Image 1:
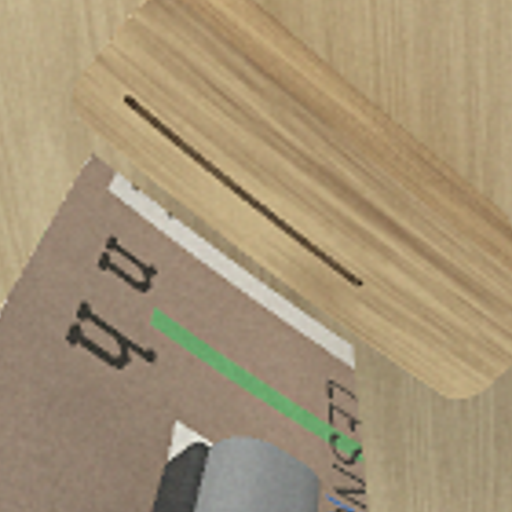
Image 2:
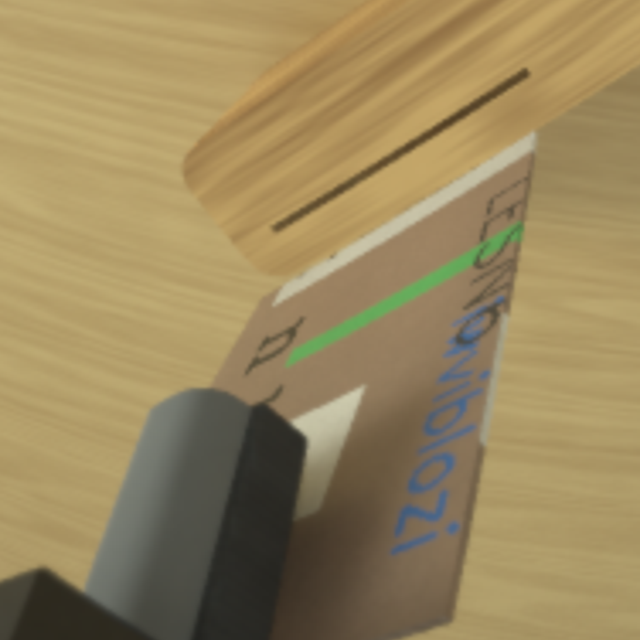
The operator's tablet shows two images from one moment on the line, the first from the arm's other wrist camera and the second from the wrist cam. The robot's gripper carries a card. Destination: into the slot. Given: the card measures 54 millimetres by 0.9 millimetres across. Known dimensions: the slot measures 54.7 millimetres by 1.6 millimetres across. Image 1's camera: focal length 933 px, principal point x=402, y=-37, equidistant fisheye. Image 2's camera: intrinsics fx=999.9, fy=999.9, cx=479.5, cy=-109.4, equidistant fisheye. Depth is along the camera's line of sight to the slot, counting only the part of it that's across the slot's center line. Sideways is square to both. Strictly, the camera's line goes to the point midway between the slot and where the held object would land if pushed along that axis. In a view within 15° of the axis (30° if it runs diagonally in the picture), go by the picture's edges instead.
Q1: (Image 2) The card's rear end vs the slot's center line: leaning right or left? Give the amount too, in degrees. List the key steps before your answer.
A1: Tip at x=391, y=223
30 mm back along its center line: x=343, y=335
If it were straight, that would be at x=343, y=335
The difference has a component of 0.0 px left
At about 8.1 px/mm, that's 0.0 / 8.1 = 0.0 mm
Its rear end leans asin(0.0 / 30) = 0° that way
Answer: 0°

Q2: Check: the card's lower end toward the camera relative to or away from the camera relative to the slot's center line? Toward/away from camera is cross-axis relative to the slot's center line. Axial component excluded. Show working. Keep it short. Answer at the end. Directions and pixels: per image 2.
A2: Image 2: tip at x=391, y=223, slot at x=392, y=157
Image 1: tip at x=224, y=257, slot at x=246, y=196
Let g be the gap along the axis, d the offset away from image 2's camera, and s the offset to the right in image 2
s ≈ 4.1 mm
In image 2 it looks 9.2 mm out along the axis: 0.46 g + 0.89 d - 0.02 s = 9.2
In image 1 it looks -2.1 mm across the axis (right is positive): -1.0 d - 0.02 s = -2.1
Solving: g = 16.3 mm, d = 2.0 mm
Answer: away
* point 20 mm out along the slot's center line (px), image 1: x=238, y=248
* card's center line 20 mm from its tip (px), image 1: x=213, y=321
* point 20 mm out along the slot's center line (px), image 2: x=365, y=213
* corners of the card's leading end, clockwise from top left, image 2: x=268, y=293, x=527, y=134, x=531, y=139, x=272, y=297
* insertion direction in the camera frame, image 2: [0.12, -0.17, 0.98]
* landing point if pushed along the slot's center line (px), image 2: x=411, y=177
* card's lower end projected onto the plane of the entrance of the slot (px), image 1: x=231, y=214
